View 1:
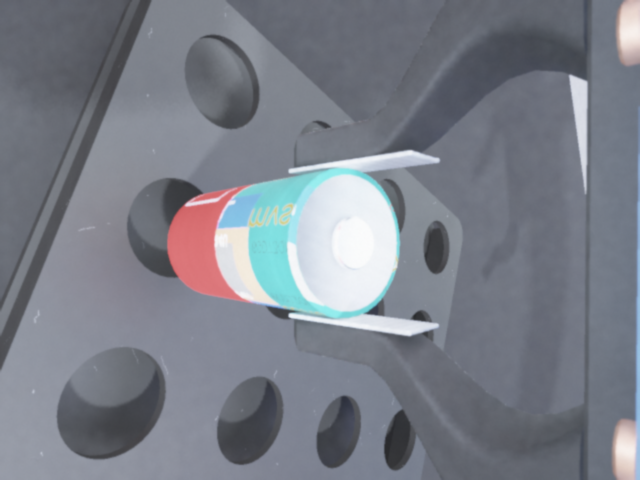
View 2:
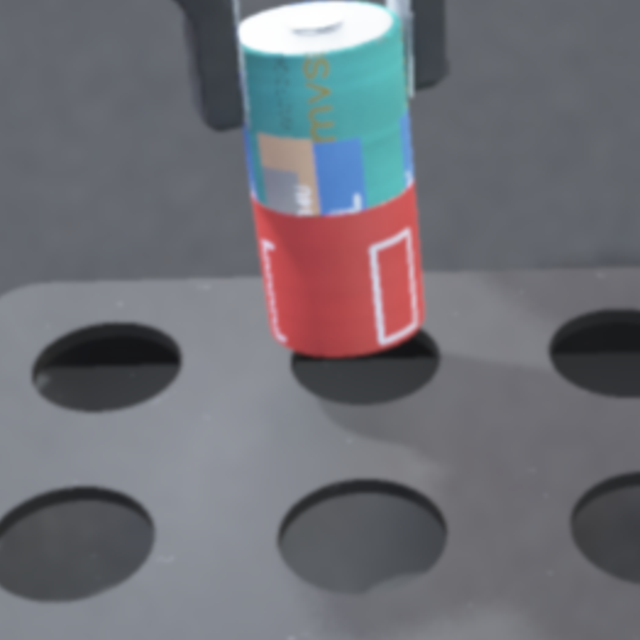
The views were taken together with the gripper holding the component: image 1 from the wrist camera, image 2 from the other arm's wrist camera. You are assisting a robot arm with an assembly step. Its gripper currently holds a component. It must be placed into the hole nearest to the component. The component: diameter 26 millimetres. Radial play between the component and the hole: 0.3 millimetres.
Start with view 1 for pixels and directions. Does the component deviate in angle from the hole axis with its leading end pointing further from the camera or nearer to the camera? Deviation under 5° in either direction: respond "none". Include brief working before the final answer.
Leading end at (216, 244)
50 mm back along its center line: (350, 243)
If it were straight, that would be at (378, 244)
The difference has a component of 25.1 px nearer to the camera
At about 3.37 px/mm, that's 25.1 / 3.37 = 7.4 mm
Its rear end leans asin(7.4 / 50) = 9° that way, so its leading end points further from the camera
Answer: Further
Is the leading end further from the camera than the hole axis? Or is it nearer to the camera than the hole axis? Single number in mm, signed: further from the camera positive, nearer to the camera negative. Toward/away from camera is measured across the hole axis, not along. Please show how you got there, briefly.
View 1: leading end at (216, 244), hole at (175, 227)
View 2: leading end at (347, 321), hole at (365, 358)
Let g be the gap along the axis, d the offset away from view 1's camera, and s the offset downward in view 1
s ≈ 4.4 mm
In view 1 it looks 9.9 mm out along the axis: 0.51 g + 0.86 d - 0.03 s = 9.9
In view 2 it looks 6.4 mm out along the axis: 0.8 g - 0.56 d - 0.2 s = 6.4
Solving: g = 12.2 mm, d = 4.4 mm
Answer: +4.4
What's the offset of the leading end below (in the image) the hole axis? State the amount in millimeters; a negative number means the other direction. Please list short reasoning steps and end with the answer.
Leading end at (216, 244), hole at (175, 227)
Gap along the axis ≈ 12.2 mm
Pushed straight in, it lands at (190, 244)
Its miss has a component of 16.4 px toward the bottom of the picture
Scale that way ≈ 3.7 px/mm
Offset = 16.4 / 3.7 = 4.4 mm
Answer: +4.4
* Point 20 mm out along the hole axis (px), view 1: (220, 226)
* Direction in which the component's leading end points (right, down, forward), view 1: [-0.62, -0.01, 0.78]
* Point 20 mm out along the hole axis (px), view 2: (360, 263)
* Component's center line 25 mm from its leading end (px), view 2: (332, 181)
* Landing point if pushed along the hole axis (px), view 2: (351, 379)
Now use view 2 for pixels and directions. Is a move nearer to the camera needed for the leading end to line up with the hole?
No
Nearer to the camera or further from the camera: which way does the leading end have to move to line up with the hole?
Further
